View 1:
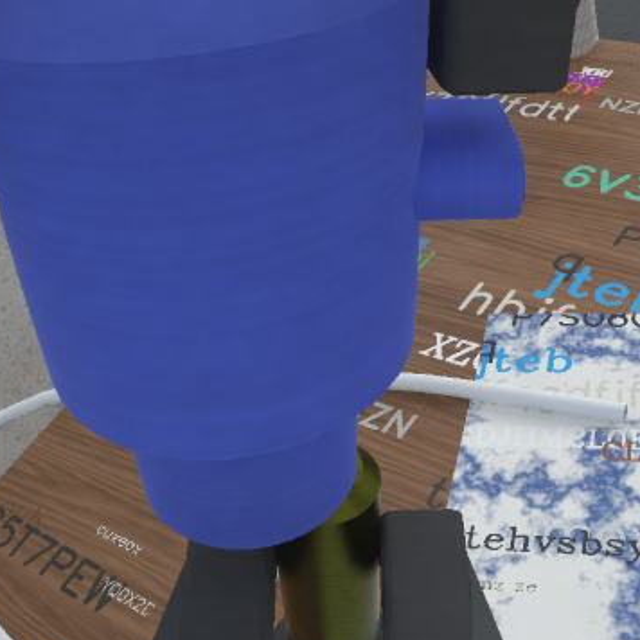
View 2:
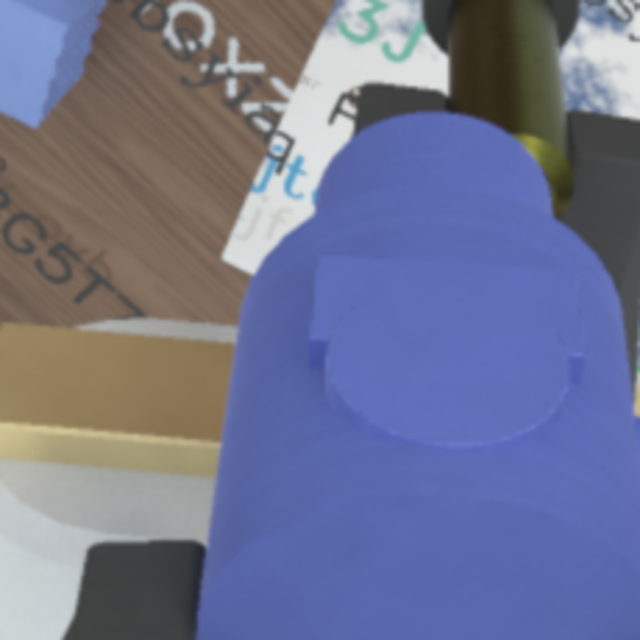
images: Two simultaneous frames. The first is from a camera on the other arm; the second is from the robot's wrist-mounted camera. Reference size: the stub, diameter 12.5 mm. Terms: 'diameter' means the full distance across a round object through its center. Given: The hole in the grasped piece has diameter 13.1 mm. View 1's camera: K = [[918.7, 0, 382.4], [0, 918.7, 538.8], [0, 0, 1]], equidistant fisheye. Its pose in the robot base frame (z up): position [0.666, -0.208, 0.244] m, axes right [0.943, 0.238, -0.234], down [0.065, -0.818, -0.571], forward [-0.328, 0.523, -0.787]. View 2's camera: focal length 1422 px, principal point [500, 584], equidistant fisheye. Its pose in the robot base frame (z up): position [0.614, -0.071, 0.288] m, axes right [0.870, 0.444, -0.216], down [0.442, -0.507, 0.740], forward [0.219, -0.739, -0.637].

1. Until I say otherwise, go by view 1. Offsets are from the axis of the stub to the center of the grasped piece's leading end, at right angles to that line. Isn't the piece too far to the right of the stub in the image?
No

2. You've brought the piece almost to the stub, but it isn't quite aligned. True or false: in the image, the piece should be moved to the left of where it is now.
False

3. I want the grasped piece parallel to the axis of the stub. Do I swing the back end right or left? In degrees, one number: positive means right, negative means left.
0

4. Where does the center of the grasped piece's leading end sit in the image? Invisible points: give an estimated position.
[249, 463]

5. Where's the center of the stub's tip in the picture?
[322, 467]

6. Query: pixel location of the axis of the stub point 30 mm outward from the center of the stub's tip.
[310, 234]

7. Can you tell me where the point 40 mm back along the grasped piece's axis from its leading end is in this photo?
[203, 117]

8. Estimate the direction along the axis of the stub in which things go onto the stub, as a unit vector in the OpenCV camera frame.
[-0.01, 0.60, 0.80]

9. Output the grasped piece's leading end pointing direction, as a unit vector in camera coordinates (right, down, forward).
[-0.01, 0.60, 0.80]

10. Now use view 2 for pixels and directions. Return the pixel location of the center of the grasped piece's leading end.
[432, 208]

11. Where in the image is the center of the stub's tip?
[512, 197]

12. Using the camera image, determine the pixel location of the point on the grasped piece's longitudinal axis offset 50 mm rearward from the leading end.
[429, 625]

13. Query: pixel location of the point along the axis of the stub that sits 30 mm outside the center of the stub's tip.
[524, 411]

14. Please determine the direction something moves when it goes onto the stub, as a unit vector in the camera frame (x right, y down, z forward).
[-0.03, -0.78, 0.62]

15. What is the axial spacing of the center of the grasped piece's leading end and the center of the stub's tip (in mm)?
2.1 mm

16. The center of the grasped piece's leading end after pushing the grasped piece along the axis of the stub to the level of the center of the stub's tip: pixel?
[432, 196]

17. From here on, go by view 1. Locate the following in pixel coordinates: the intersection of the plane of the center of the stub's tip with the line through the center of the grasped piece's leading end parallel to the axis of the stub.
[251, 476]
